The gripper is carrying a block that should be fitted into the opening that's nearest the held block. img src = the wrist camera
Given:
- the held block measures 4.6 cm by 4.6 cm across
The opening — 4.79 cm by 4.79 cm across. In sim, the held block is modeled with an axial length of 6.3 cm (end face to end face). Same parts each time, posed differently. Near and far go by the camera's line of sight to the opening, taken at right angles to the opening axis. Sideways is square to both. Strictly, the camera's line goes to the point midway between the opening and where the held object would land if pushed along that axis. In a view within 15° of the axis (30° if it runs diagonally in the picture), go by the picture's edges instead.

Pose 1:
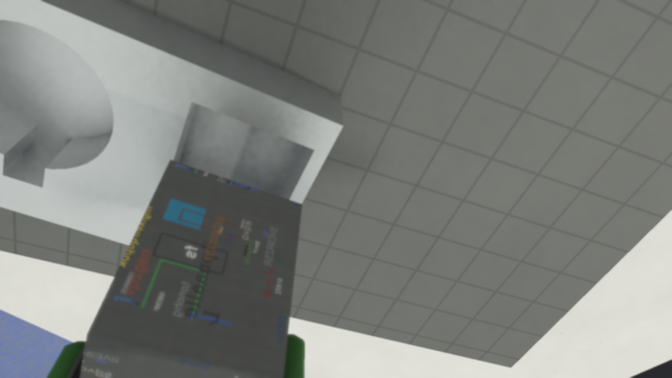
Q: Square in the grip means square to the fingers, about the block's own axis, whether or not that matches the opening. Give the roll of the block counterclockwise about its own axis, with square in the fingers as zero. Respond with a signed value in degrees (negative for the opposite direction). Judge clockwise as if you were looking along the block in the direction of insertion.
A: -24.0

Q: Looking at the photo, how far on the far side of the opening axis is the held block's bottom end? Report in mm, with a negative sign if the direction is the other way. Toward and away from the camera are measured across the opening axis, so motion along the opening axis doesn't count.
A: 8

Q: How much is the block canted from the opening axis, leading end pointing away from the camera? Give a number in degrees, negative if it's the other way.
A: -6.4

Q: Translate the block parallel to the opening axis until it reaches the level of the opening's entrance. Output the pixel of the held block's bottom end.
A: (231, 190)

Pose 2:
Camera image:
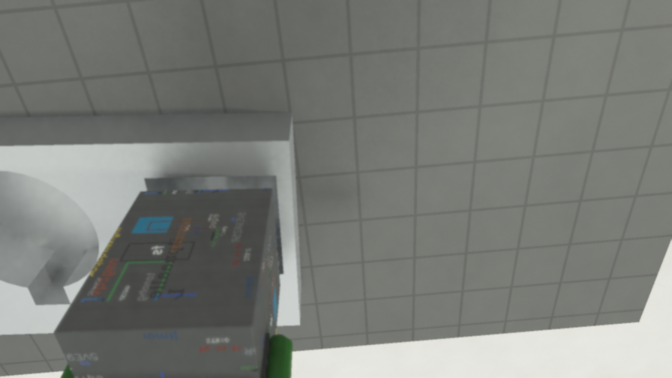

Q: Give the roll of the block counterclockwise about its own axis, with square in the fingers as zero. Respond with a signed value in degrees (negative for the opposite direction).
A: 0.0

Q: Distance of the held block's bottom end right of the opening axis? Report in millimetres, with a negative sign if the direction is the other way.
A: 0

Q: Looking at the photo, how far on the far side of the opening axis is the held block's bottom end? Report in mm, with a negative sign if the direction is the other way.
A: 0

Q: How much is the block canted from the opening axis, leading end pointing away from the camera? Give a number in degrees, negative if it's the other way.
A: 0.0

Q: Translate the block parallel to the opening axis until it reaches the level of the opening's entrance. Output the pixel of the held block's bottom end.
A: (219, 229)

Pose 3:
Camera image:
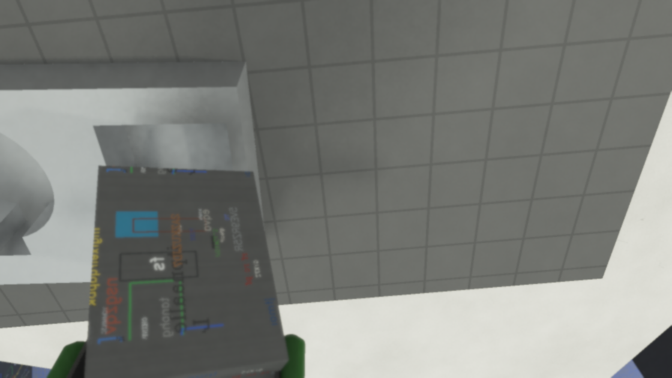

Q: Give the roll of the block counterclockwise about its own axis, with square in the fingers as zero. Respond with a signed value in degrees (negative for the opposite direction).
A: -20.1

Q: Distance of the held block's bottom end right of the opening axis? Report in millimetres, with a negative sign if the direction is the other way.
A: 5

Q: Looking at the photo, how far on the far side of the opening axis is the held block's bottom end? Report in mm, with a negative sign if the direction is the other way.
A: -5

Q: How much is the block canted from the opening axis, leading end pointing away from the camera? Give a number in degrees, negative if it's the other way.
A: -11.4

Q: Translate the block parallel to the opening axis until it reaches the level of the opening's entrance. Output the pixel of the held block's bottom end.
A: (188, 174)

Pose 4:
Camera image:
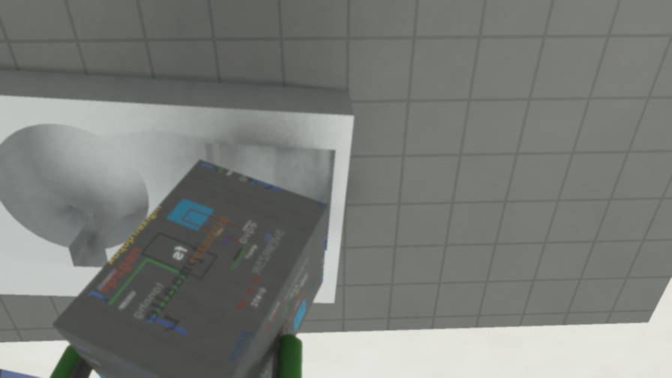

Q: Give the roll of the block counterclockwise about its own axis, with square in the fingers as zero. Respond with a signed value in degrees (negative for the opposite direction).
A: -2.8

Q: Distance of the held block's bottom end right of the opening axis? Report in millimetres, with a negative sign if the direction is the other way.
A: 0

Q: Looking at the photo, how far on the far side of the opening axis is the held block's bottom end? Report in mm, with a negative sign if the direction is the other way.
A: -3

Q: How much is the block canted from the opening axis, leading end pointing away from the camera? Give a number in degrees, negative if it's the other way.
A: -20.2

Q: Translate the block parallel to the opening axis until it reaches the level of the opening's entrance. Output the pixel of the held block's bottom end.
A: (270, 194)

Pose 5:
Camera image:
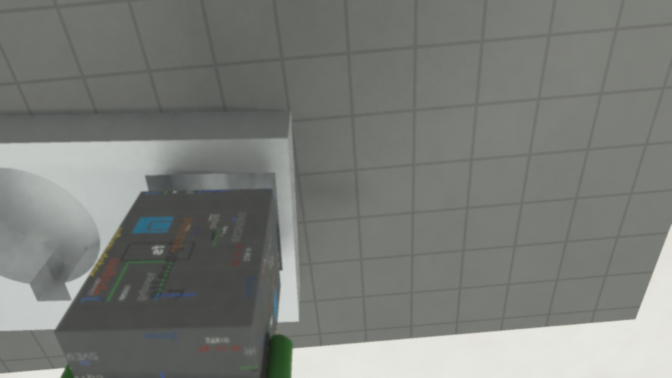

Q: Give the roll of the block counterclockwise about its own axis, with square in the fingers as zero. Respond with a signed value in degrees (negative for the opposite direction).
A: 0.0

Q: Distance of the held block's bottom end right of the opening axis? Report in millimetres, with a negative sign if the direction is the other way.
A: 1

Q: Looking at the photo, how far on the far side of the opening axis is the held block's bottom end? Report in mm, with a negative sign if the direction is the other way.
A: 0

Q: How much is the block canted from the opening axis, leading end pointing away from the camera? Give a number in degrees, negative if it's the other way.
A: -0.1

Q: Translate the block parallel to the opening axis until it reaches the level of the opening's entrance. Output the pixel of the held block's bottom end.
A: (220, 226)

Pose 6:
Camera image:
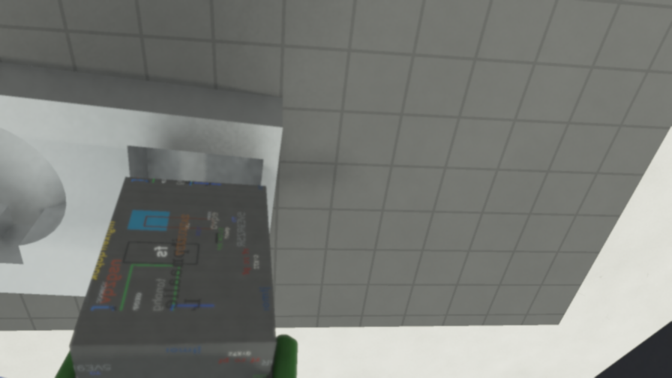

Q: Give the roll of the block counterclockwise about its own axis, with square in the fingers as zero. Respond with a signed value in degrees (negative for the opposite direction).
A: -11.5

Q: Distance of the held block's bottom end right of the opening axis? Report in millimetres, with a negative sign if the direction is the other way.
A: 2

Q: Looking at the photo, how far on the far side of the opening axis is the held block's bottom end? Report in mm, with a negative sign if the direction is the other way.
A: 1

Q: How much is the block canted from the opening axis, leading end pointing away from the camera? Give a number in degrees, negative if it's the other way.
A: -2.5

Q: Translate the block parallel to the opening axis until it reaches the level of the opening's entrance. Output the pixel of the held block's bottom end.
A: (202, 209)

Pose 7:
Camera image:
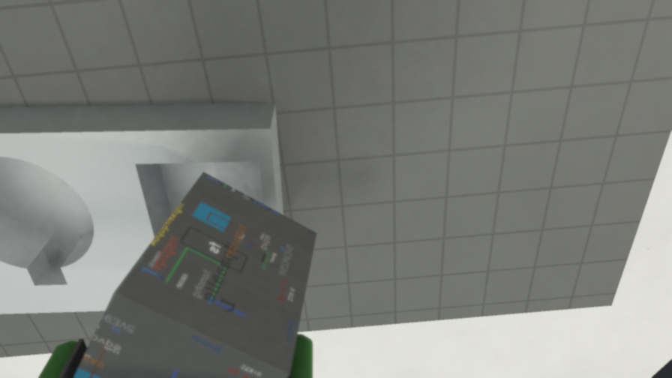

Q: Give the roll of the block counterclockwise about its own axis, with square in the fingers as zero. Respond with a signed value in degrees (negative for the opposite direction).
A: -31.3

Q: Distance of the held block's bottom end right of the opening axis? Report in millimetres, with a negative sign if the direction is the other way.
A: 14

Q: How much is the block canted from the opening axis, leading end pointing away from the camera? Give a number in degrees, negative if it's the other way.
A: 1.0

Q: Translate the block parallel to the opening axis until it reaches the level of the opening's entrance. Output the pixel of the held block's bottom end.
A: (242, 215)

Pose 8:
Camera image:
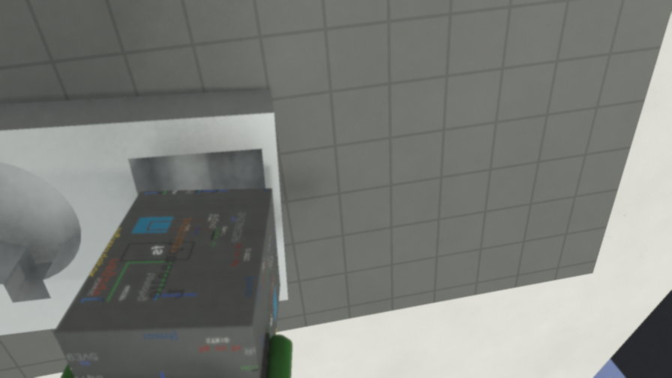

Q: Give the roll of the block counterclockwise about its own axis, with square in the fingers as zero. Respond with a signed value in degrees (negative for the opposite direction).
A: 0.0

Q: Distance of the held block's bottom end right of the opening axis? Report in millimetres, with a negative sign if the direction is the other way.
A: 5

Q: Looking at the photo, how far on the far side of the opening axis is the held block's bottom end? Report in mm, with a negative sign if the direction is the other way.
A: 6

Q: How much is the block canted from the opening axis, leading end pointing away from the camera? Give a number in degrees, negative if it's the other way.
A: -1.6

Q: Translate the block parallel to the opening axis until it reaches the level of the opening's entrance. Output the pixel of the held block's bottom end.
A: (217, 220)
